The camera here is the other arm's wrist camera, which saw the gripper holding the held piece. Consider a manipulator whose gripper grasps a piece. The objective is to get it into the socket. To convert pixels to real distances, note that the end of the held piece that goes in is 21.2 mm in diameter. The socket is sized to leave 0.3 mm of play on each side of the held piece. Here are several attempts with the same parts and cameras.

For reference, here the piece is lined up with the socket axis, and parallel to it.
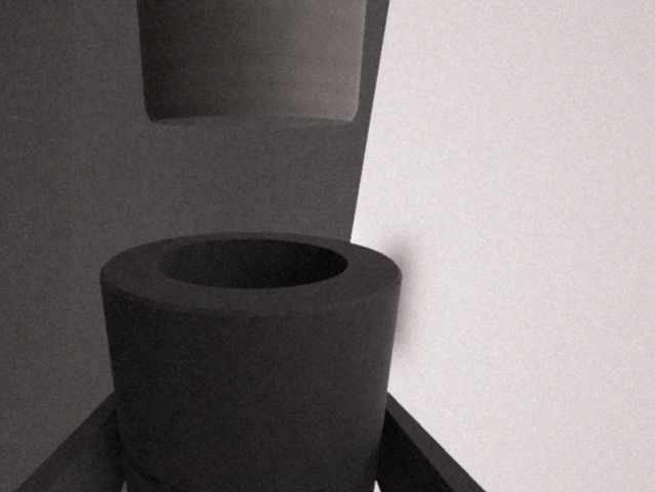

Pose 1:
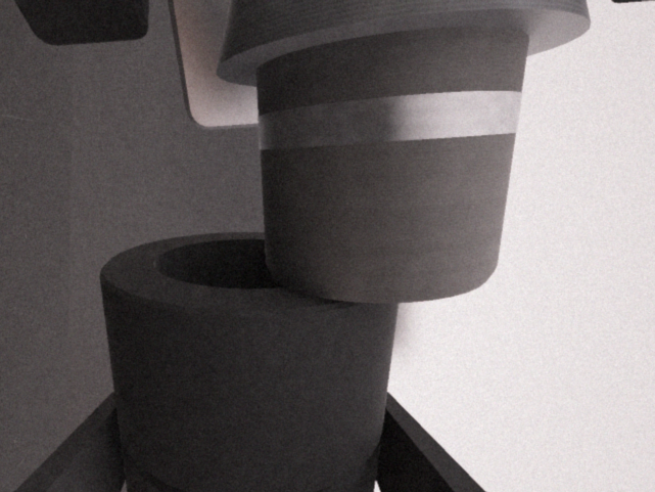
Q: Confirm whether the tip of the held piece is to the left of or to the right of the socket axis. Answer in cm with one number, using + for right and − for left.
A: 1.29
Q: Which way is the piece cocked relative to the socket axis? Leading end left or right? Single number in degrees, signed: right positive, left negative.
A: 3.7
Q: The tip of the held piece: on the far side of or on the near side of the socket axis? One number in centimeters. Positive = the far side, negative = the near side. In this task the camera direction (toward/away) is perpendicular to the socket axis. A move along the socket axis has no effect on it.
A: -0.48
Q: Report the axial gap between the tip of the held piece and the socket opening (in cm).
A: 0.08

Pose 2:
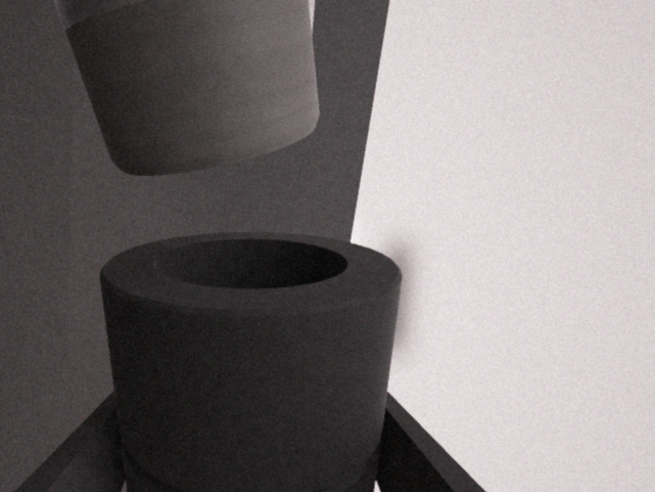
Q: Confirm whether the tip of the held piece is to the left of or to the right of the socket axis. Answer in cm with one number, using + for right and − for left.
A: -0.36
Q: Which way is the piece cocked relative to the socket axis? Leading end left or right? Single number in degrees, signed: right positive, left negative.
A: 11.2
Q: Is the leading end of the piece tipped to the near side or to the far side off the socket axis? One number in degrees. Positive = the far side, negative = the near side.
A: 11.1
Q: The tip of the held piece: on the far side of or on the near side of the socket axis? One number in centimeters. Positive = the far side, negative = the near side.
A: -0.07
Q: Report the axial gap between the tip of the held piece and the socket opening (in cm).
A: 1.24

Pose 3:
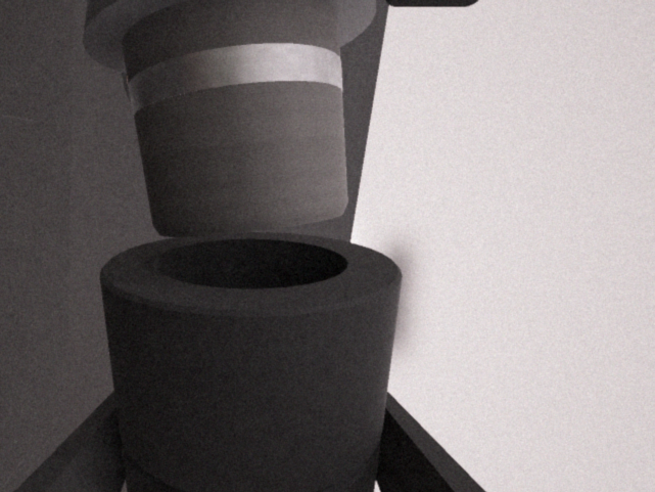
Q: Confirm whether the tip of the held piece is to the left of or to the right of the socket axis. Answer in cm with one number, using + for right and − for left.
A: 0.00
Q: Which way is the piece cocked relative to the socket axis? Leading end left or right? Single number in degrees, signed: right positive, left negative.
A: 6.5
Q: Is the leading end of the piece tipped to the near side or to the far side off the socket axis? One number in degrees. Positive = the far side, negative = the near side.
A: -4.9
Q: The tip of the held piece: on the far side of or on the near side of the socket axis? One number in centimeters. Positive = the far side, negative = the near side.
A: -0.02
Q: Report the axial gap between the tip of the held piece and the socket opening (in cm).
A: 0.42

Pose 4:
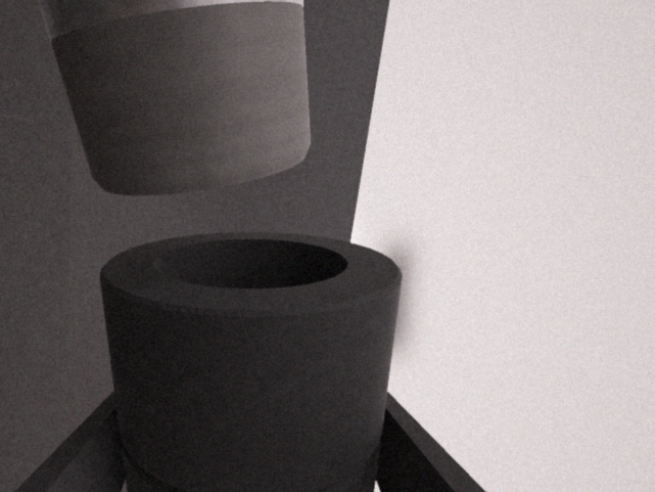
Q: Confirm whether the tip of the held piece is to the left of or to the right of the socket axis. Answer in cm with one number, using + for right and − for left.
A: -0.48
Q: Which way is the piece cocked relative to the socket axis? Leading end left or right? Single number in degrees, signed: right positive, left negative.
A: 7.9
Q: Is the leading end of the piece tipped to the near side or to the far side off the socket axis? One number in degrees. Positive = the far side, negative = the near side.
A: 8.1
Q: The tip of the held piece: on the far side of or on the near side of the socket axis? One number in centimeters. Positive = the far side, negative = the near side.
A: -0.28
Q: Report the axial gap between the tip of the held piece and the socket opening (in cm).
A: 1.02

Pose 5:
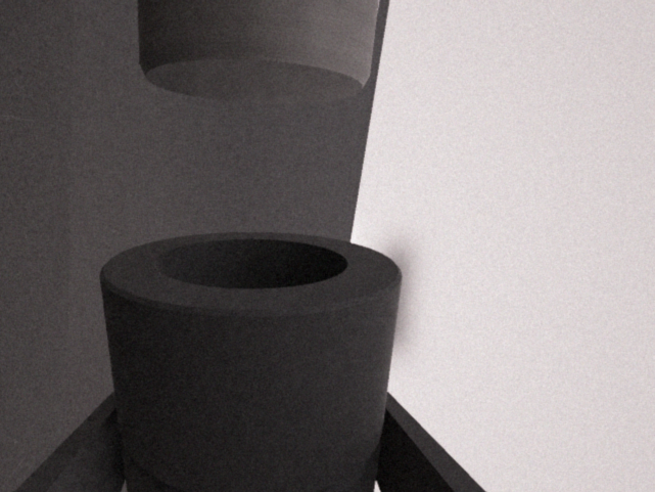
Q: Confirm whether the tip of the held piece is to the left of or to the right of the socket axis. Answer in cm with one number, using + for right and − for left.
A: 0.03
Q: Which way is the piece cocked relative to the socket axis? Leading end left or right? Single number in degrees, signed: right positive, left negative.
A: -2.6
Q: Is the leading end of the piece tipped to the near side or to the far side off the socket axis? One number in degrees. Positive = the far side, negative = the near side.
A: -2.7
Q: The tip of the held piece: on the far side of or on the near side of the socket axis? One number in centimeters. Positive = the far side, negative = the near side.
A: -0.23
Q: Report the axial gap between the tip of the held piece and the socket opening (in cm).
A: 1.75

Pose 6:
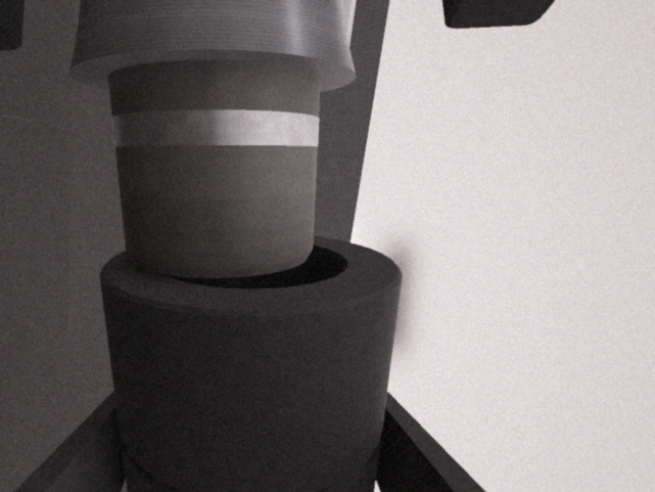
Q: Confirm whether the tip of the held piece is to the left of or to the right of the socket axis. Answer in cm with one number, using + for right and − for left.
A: -0.35
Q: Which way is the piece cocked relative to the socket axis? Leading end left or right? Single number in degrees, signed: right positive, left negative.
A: 0.2
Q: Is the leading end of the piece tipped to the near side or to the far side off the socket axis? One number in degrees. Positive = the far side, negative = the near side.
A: -0.9
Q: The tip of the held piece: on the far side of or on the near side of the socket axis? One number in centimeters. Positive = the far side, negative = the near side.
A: 0.11
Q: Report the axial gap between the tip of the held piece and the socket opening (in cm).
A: 0.03

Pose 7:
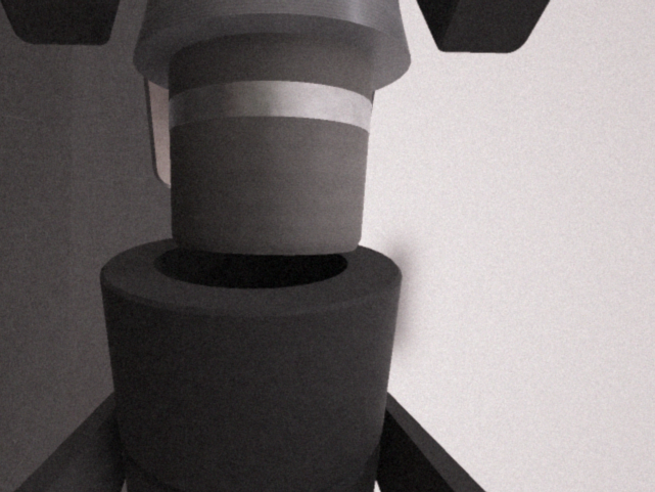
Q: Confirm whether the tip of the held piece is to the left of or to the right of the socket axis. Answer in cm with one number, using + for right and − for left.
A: 0.17
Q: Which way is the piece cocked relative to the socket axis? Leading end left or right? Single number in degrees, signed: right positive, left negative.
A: -0.9
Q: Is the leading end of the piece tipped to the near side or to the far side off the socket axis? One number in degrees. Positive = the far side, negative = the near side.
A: -7.5
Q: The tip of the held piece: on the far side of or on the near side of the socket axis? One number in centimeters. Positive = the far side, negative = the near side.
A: 0.05
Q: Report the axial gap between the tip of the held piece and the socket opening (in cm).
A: 0.15
